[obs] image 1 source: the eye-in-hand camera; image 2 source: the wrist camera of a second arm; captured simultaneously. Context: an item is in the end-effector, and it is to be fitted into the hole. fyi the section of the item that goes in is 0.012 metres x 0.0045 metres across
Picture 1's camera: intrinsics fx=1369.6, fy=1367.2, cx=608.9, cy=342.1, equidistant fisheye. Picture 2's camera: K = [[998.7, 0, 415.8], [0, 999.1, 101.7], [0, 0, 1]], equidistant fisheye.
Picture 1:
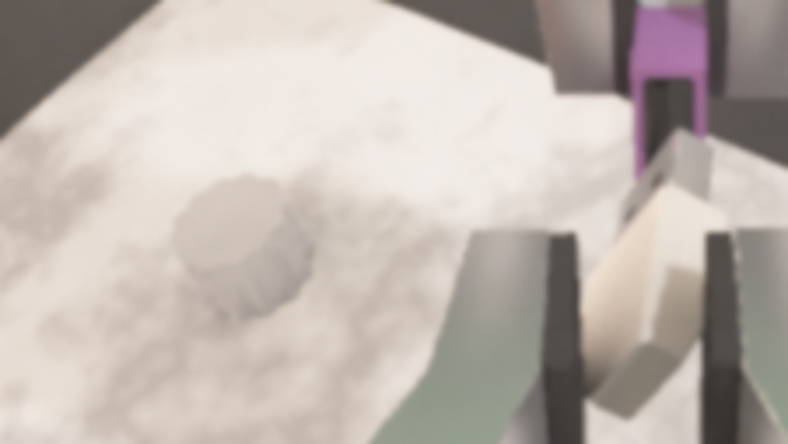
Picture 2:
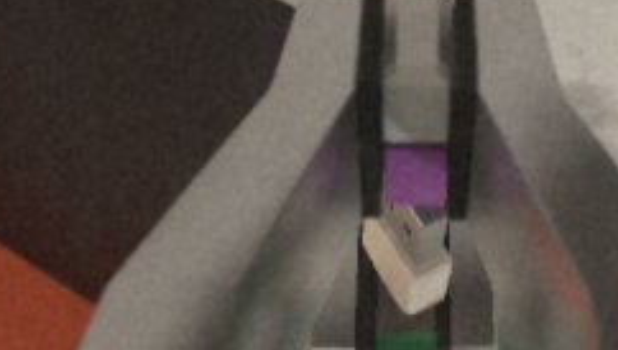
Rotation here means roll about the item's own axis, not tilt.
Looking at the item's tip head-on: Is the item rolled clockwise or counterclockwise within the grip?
Counterclockwise
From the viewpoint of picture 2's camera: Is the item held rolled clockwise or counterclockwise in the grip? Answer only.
Counterclockwise
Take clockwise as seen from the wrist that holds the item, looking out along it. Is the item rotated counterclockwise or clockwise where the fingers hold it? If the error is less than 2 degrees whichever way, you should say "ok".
Clockwise
